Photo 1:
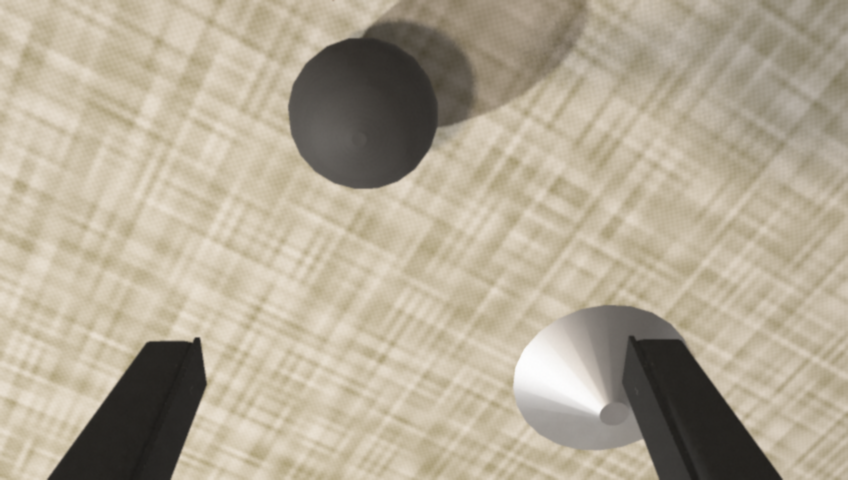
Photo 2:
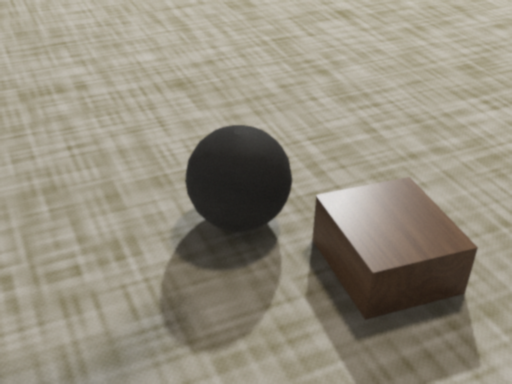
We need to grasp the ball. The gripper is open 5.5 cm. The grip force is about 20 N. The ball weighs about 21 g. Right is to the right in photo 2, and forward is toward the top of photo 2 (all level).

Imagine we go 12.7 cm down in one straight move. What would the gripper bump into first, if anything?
The ball
